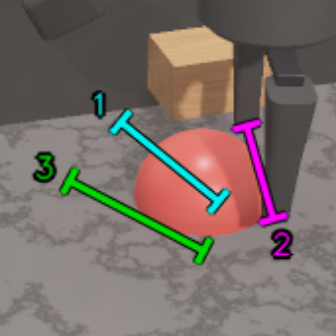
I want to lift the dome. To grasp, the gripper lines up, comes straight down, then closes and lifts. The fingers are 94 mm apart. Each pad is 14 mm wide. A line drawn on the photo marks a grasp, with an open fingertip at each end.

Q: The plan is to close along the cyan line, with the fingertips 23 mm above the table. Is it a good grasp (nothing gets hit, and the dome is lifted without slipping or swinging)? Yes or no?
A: No
